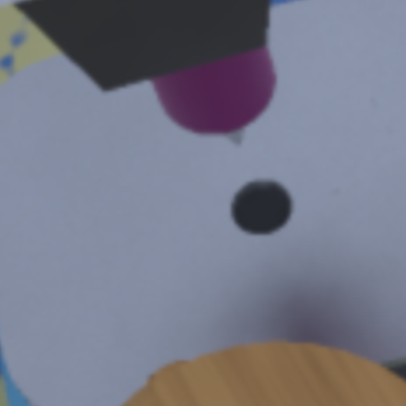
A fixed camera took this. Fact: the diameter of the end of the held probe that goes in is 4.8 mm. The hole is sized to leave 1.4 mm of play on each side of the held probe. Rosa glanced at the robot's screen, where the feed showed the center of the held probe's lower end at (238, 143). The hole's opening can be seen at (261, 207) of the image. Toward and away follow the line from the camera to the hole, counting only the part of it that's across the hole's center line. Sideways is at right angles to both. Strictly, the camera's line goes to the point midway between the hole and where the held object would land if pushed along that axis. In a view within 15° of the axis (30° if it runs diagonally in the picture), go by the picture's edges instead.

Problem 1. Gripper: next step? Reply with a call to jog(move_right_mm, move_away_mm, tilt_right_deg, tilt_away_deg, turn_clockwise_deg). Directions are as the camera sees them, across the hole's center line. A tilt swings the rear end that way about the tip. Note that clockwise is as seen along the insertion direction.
jog(0.0, 0.0, 0, 0, 0)
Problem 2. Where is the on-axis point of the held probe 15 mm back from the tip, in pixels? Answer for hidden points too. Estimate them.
(215, 80)
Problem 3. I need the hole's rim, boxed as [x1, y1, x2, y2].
[230, 179, 292, 235]
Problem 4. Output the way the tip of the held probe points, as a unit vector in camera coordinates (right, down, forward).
[0.02, 0.37, 0.93]
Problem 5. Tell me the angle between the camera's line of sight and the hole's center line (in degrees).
28°
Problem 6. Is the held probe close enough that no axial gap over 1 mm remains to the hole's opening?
no
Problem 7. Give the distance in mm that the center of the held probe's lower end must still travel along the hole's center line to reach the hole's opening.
16.7 mm
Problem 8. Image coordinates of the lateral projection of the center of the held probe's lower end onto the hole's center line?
(238, 143)
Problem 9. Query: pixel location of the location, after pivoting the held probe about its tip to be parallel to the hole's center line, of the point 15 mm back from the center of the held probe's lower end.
(215, 80)
